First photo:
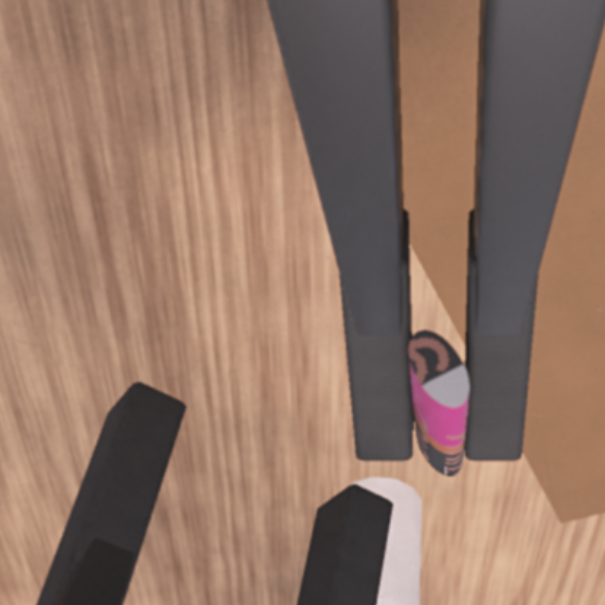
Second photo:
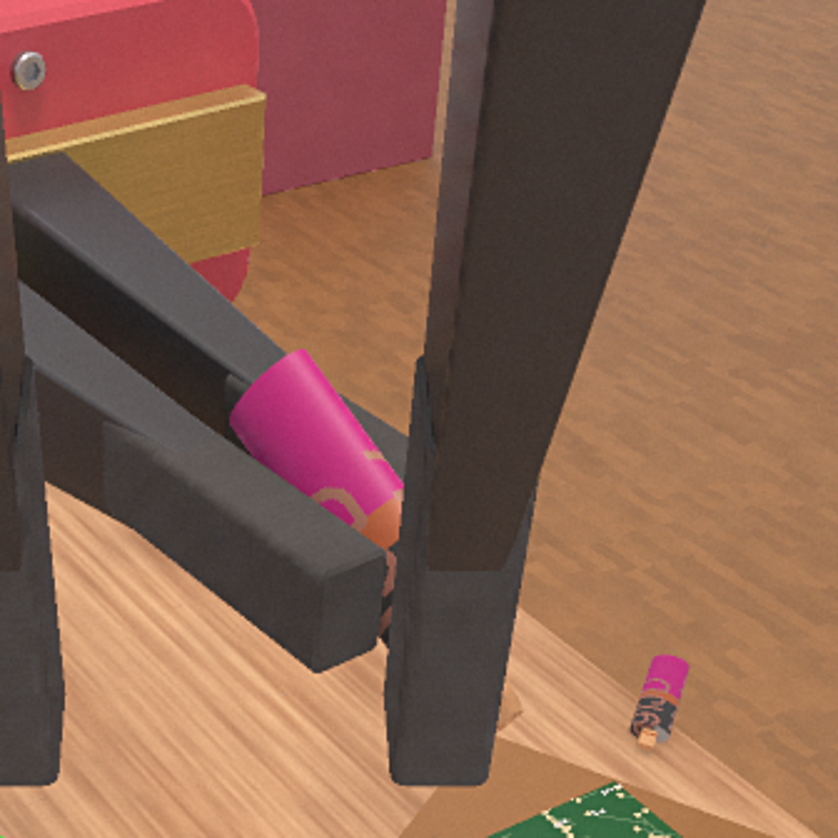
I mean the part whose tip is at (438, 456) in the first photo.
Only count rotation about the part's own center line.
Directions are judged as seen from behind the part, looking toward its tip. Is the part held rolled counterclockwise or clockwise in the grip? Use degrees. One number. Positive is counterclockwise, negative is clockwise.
28
